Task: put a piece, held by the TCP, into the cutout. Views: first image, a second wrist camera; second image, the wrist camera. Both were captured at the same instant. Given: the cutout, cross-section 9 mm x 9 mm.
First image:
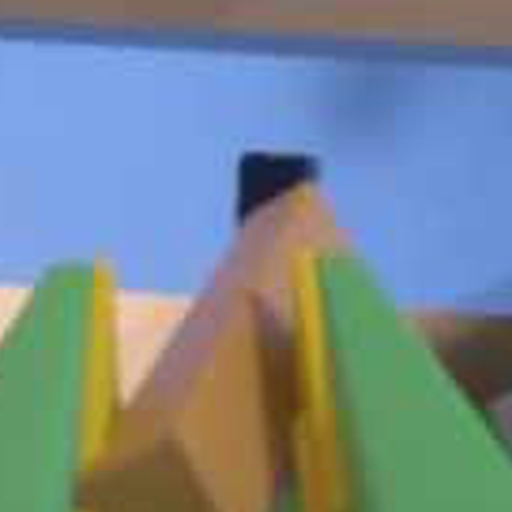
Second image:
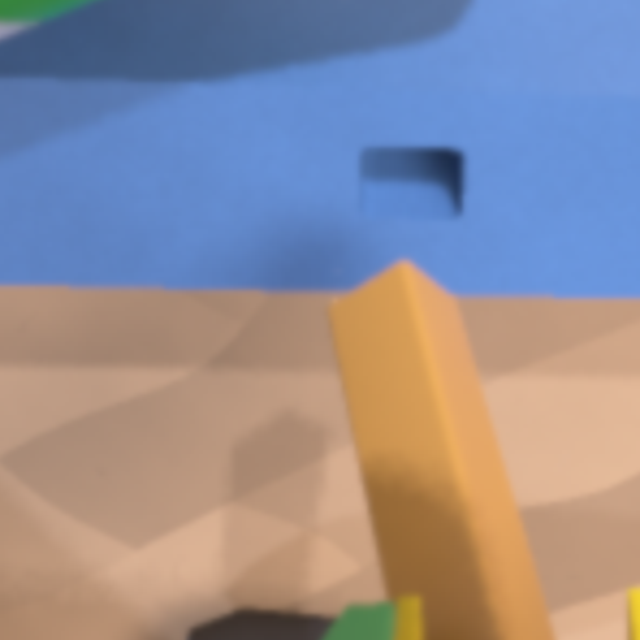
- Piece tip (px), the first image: (300, 233)
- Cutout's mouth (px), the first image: (278, 195)
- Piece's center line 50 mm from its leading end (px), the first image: (178, 483)
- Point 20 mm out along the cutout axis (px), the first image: (293, 256)
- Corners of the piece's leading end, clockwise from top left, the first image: (245, 217), (312, 176), (357, 250), (289, 290)
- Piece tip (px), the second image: (391, 303)
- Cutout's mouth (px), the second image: (412, 184)
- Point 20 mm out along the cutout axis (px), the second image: (405, 378)
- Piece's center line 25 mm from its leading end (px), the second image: (465, 595)
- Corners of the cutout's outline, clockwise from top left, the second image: (359, 145), (466, 148), (462, 220), (359, 218)
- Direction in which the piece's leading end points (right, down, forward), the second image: [-0.25, -0.64, 0.72]
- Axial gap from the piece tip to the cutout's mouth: 12.9 mm
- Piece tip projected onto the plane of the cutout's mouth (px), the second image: (396, 183)
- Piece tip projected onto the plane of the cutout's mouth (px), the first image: (290, 196)
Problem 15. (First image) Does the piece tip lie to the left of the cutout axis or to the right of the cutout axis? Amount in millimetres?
Right, 1.2 mm
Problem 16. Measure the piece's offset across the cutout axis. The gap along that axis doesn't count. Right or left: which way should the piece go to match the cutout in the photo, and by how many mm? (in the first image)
Left, 1.2 mm
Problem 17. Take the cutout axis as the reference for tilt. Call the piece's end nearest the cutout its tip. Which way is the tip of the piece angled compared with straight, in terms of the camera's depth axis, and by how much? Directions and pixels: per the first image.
Away from the camera, 4°
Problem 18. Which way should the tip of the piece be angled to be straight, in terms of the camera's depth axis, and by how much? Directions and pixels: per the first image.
Toward the camera, 4°
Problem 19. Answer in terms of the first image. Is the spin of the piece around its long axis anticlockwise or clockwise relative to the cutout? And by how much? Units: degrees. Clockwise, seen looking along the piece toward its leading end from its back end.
Anticlockwise, 36°
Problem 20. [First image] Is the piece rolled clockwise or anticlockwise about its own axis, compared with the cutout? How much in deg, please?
Anticlockwise, 36°
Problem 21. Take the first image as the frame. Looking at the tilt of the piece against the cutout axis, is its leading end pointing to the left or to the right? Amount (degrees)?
Right, 13°
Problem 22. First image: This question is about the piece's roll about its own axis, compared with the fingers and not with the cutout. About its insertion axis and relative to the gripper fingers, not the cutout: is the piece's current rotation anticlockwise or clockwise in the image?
anticlockwise
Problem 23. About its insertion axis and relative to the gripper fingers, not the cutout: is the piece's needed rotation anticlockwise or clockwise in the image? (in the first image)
clockwise
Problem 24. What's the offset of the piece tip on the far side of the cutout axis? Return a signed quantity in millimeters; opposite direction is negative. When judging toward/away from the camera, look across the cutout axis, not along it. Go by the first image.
0.4
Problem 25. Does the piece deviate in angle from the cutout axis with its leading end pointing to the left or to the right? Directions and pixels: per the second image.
Left
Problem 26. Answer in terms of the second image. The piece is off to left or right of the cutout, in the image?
Left
